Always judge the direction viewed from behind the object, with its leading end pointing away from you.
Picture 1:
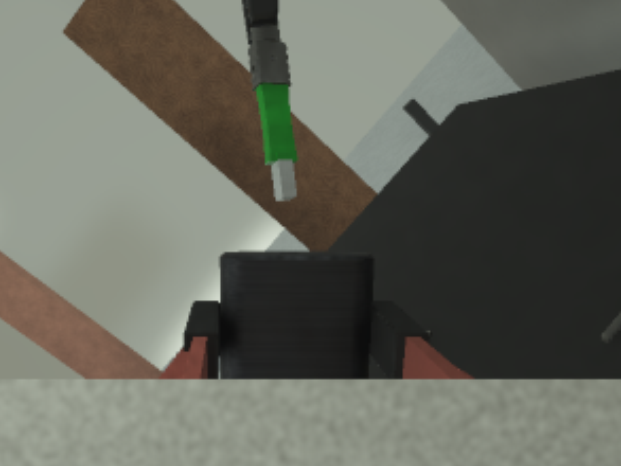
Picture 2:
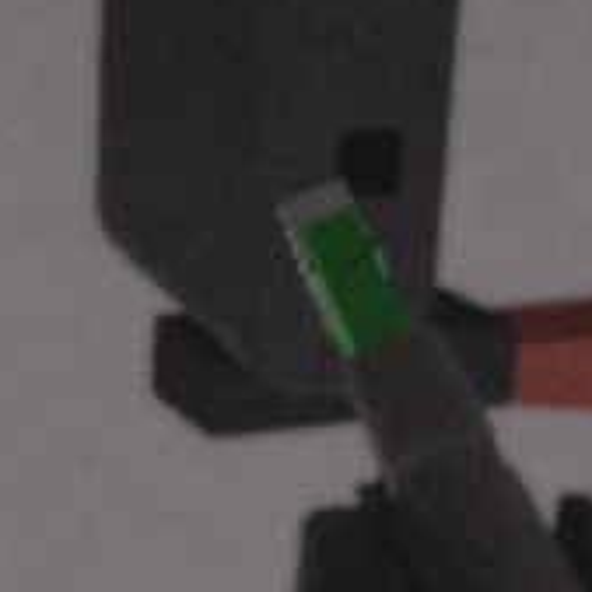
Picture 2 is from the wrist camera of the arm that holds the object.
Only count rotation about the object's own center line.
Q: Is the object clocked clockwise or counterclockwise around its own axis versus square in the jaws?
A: counterclockwise

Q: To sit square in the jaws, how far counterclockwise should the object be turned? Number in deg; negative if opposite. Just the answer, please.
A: -23
